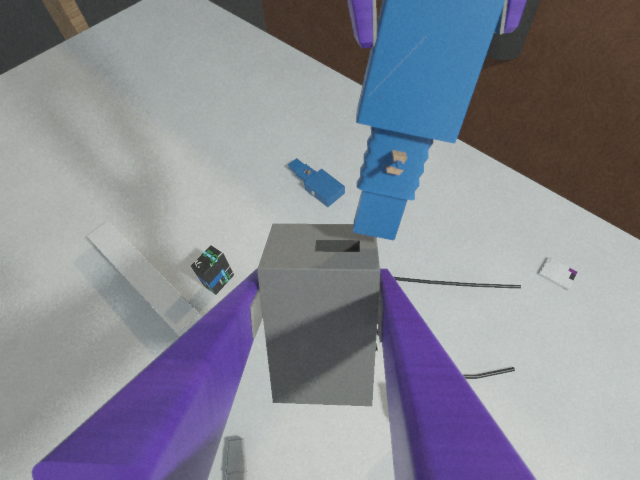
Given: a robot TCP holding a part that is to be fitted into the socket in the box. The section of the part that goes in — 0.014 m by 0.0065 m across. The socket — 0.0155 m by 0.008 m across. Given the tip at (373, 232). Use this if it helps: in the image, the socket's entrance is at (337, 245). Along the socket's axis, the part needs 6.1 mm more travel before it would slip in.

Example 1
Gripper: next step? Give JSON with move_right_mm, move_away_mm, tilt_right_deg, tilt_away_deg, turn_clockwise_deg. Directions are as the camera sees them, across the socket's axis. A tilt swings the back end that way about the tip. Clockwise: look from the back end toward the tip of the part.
{"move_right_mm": -12.0, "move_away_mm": 0.7, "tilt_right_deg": -12, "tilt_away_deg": 0, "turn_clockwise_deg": -1}
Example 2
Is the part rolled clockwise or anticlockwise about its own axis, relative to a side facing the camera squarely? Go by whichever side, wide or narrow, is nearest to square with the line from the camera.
anticlockwise
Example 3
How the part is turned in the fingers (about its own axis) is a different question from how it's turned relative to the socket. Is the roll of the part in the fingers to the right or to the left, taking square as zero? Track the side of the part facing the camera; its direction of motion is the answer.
left
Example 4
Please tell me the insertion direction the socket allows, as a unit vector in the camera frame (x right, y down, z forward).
[0.02, 0.86, 0.50]
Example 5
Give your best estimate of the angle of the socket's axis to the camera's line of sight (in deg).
59.0
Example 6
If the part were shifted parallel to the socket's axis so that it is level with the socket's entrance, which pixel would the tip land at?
(372, 247)
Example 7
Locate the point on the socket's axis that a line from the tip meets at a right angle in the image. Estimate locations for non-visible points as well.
(337, 230)
